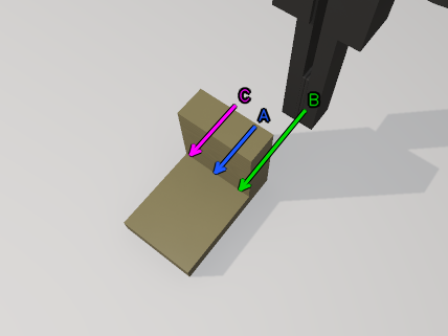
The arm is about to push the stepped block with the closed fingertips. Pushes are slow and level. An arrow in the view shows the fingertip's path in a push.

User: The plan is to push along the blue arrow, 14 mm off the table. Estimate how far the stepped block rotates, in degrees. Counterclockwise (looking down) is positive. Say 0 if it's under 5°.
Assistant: 0
